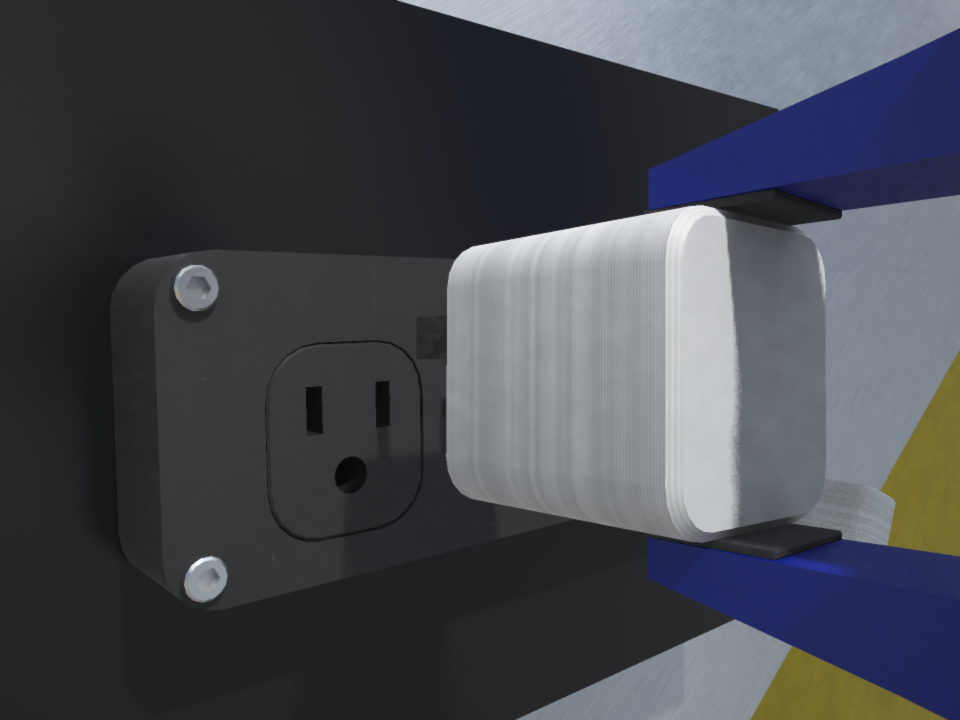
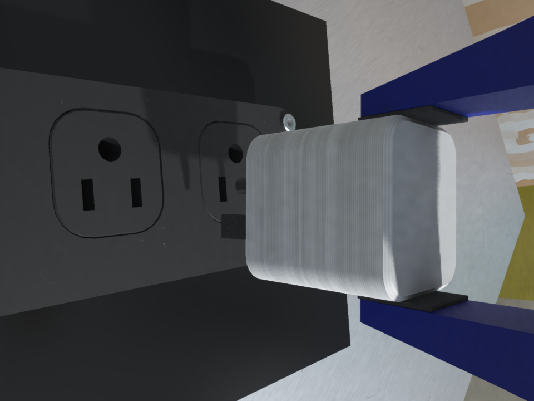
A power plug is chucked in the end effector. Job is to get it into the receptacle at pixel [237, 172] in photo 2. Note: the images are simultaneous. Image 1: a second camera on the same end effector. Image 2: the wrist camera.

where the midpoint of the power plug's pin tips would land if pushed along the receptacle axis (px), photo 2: [212, 208]
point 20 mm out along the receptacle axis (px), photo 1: [424, 455]
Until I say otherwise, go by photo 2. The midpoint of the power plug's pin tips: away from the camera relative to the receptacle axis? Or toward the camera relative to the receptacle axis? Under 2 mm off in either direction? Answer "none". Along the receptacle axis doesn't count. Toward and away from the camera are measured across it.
toward
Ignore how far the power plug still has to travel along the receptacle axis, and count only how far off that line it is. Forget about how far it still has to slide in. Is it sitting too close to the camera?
Yes
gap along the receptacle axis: 12.7 mm
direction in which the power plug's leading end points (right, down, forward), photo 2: [-0.71, 0.00, 0.70]
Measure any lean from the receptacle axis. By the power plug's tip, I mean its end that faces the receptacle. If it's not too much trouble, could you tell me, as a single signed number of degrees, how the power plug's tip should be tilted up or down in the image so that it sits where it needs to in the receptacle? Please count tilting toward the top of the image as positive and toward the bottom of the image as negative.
-3°
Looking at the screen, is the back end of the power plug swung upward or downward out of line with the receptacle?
downward
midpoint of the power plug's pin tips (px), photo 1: [451, 372]
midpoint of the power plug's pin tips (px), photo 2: [240, 206]
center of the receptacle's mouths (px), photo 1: [350, 438]
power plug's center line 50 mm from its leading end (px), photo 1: [731, 373]
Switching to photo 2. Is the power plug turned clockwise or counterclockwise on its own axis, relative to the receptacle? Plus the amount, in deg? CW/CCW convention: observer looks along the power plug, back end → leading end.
clockwise, 4°
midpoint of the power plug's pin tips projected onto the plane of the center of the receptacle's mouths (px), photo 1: [405, 368]
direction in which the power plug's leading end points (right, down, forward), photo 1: [-0.64, 0.01, 0.77]
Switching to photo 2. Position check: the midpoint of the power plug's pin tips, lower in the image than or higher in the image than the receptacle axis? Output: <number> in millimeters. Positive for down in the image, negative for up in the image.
+10.2
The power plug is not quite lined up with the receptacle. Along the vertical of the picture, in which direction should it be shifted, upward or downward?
Upward
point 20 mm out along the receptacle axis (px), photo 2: [283, 165]
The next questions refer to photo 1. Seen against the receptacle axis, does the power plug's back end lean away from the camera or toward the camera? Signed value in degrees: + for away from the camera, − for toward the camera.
-1
